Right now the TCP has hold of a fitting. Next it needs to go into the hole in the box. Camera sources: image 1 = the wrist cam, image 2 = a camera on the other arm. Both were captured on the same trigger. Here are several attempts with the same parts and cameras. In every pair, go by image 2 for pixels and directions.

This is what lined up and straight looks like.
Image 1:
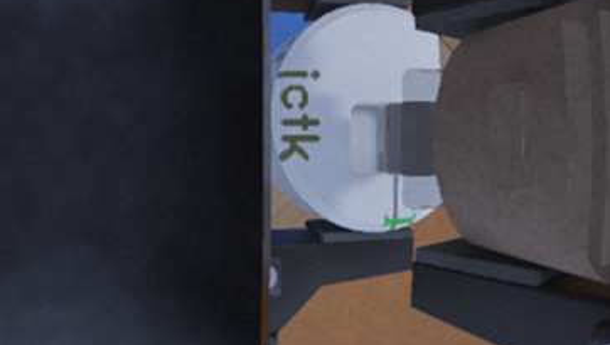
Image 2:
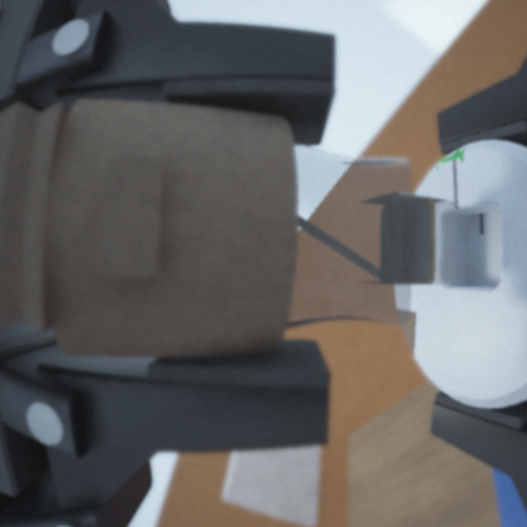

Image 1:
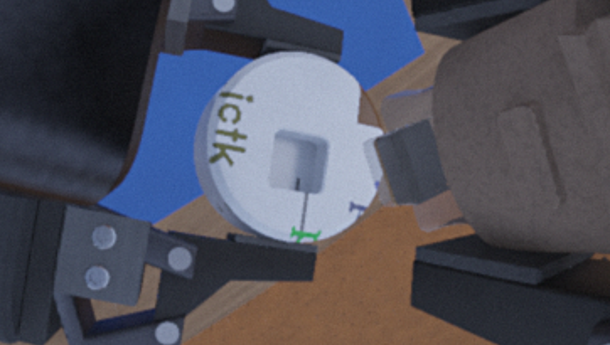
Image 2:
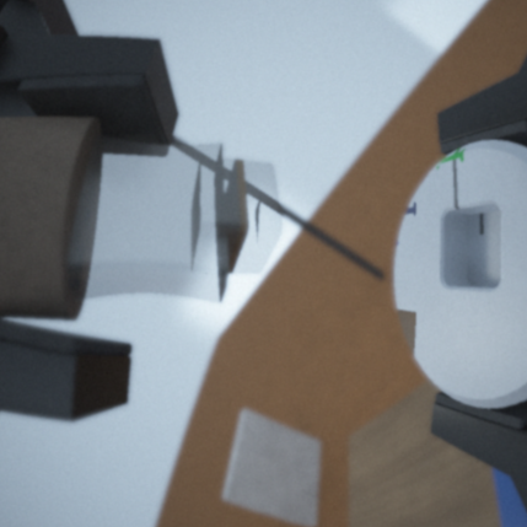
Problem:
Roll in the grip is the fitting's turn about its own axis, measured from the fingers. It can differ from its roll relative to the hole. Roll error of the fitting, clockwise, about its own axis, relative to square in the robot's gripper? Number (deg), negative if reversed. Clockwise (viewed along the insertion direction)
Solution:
-18

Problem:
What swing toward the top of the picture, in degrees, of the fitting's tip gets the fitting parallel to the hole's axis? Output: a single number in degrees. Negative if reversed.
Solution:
0

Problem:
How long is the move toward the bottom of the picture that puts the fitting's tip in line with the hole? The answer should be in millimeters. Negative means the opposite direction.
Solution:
+2

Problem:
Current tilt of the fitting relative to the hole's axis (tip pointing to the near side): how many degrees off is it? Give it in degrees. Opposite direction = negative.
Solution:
0

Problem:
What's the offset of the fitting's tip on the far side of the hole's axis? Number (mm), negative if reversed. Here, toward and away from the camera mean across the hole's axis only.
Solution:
+6

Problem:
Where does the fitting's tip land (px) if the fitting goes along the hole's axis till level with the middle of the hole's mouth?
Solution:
(443, 234)

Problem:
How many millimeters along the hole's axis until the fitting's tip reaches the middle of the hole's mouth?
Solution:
29 mm

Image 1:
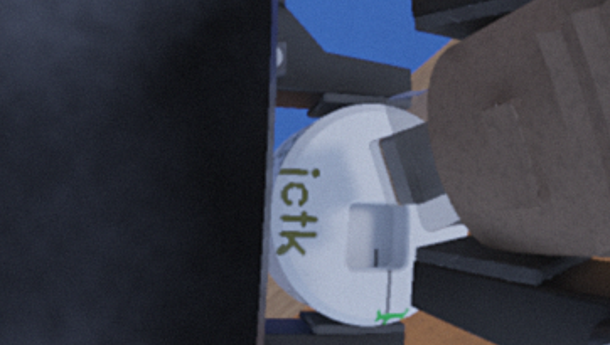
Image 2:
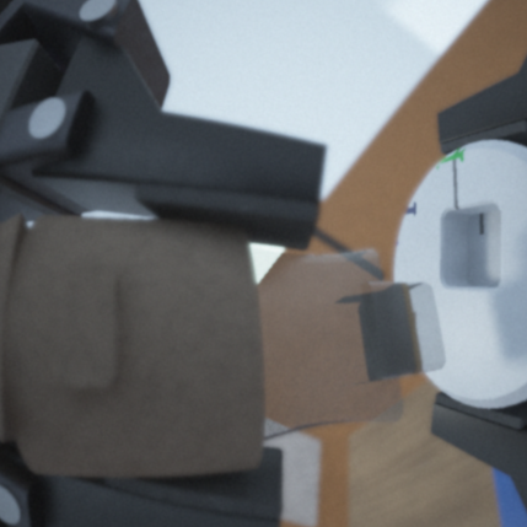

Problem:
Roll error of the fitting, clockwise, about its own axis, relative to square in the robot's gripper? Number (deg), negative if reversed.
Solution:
-16

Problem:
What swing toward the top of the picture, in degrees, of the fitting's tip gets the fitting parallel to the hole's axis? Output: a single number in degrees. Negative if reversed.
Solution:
0

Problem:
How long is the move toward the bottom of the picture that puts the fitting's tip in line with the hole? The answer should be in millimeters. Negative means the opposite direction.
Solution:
-12

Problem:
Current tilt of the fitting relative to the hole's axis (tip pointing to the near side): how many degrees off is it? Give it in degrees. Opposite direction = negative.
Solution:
0

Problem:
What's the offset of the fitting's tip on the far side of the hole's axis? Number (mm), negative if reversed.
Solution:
-1

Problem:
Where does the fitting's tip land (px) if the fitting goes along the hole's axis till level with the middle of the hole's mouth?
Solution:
(471, 326)

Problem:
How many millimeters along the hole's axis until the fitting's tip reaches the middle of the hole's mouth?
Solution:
11 mm

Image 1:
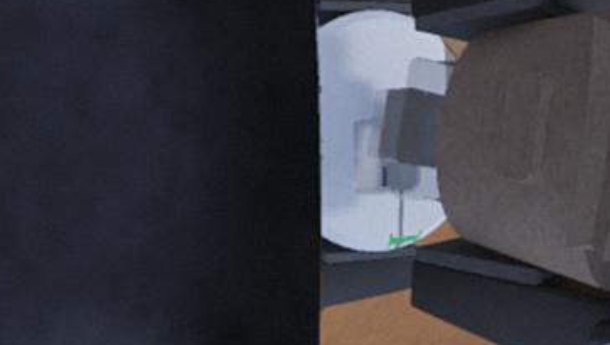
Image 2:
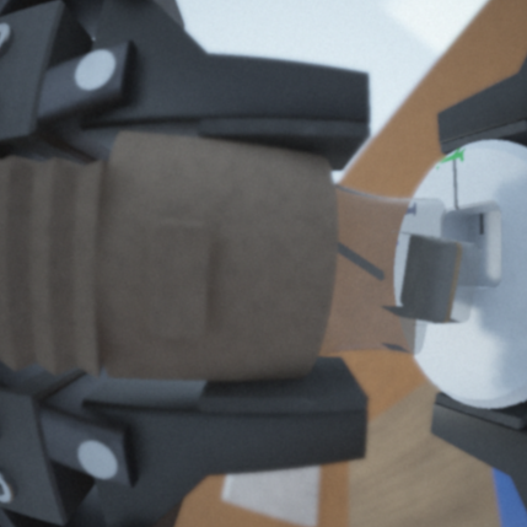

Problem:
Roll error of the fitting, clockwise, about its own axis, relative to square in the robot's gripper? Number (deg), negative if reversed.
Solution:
+9

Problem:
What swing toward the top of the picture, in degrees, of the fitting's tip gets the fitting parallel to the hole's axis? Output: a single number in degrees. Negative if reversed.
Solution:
+2

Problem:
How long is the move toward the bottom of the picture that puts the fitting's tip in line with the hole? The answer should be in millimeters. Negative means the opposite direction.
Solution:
-5

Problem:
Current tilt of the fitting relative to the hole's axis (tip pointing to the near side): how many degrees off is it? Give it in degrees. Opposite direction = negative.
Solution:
+2

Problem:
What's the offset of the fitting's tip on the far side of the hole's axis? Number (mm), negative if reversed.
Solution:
0

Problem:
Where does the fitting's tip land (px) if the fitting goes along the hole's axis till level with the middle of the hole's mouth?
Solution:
(466, 277)

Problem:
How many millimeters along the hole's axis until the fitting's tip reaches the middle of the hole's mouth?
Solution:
3 mm

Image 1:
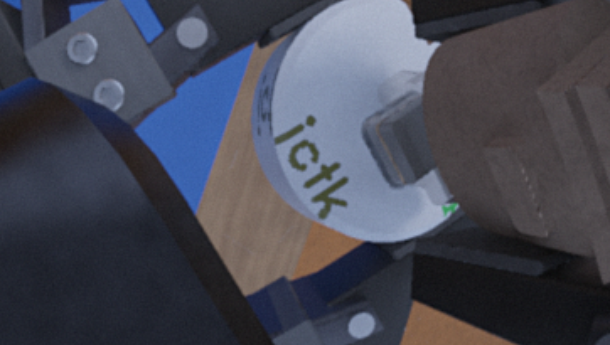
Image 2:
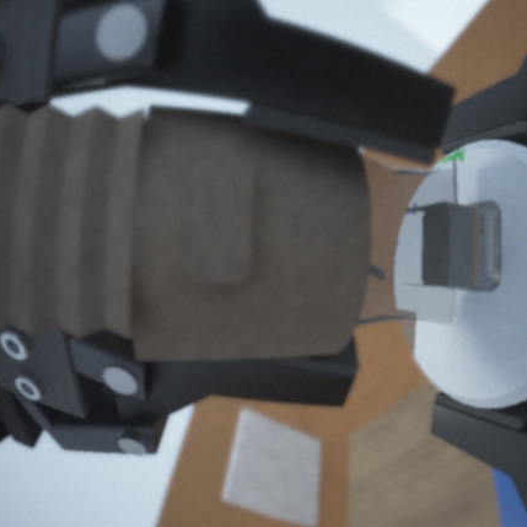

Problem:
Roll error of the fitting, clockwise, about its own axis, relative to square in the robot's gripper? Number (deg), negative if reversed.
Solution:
-31

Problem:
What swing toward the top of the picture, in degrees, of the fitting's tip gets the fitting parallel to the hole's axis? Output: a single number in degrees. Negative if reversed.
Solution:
0

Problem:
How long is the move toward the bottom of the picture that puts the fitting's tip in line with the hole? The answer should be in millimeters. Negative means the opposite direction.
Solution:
0

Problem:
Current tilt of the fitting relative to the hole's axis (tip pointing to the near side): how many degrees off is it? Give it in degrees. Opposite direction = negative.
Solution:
0

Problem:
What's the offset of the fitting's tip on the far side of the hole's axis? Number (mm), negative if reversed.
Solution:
0

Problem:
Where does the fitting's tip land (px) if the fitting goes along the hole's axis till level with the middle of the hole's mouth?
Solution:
(469, 248)

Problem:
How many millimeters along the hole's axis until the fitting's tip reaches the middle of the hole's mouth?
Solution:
0 mm
